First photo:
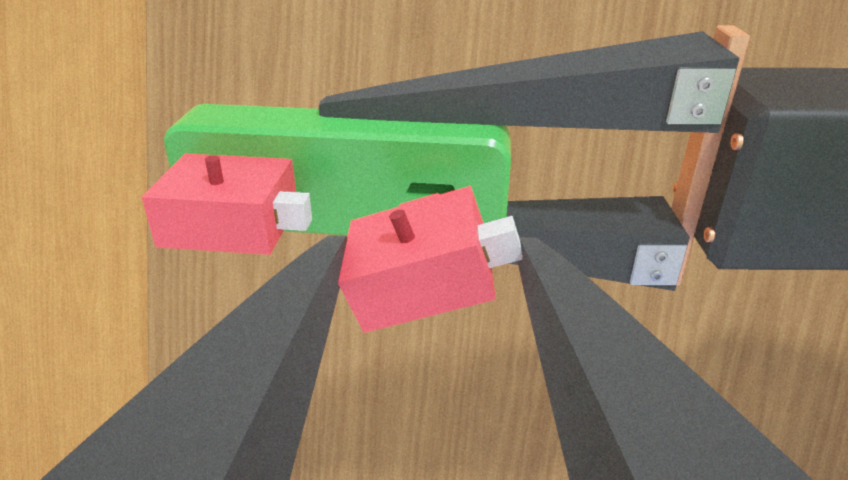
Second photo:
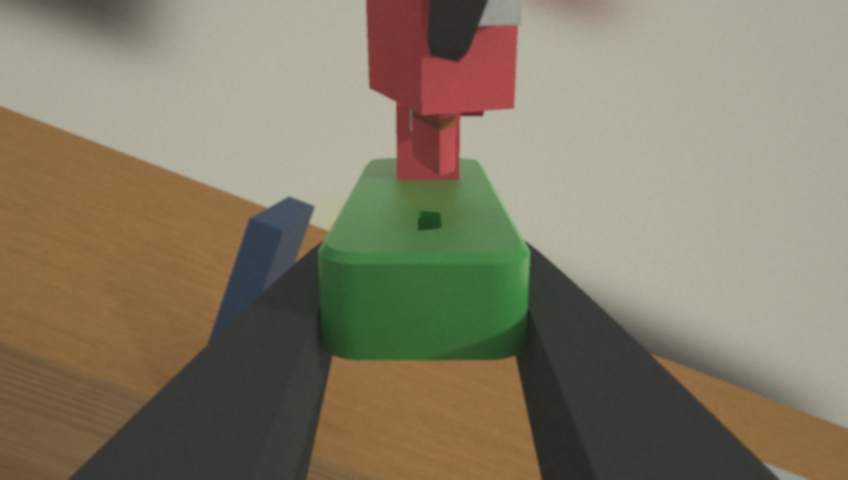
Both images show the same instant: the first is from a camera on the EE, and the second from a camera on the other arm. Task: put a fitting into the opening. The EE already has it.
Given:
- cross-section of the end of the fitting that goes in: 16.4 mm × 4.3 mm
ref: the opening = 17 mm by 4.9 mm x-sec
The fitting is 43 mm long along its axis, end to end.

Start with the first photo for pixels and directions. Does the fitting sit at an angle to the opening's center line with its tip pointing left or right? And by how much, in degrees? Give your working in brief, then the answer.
Tip at (420, 204)
30 mm back along its center line: (418, 261)
If it were straight, that would be at (407, 260)
The difference has a component of 10.7 px right
At about 3.81 px/mm, that's 10.7 / 3.81 = 2.8 mm
Its back end leans asin(2.8 / 30) = 5° that way, so its tip points left
Answer: Left, 5°

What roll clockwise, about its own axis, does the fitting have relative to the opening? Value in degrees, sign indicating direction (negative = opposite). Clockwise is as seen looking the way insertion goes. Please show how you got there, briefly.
Across its tip, its midline runs from (397, 211) to (444, 197)
Matched to the opening, that would run from (396, 204) to (445, 204)
So it's rolled about 19° counterclockwise
Answer: -19

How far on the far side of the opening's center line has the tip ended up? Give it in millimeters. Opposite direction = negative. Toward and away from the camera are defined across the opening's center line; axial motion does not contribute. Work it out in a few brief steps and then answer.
The first photo: tip at (420, 204), opening at (431, 190)
The second photo: tip at (434, 165), opening at (429, 219)
Let g be the gap along the axis, d the offset away from the first photo's camera, and s the offset to the right in the first photo
s ≈ -2.4 mm
In the first photo it looks 4.8 mm out along the axis: 0.48 g + 0.87 d + 0.01 s = 4.8
In the second photo it looks 11.1 mm out along the axis: 0.97 g + 0.04 d - 0.24 s = 11.1
Solving: g = 10.9 mm, d = -0.5 mm
Answer: -0.5
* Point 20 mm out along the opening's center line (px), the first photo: (424, 223)
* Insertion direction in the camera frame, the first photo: [0.11, -0.54, 0.83]
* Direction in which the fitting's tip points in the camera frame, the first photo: [0.02, -0.55, 0.83]
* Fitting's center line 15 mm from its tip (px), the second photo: (434, 90)
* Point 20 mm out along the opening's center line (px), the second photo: (429, 120)
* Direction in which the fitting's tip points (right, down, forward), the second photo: [0.01, 0.93, 0.36]
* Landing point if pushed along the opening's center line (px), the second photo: (433, 217)
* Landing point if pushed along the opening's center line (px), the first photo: (424, 187)

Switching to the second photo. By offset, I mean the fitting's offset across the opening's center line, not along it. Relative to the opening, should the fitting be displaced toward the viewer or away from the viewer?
Toward the viewer
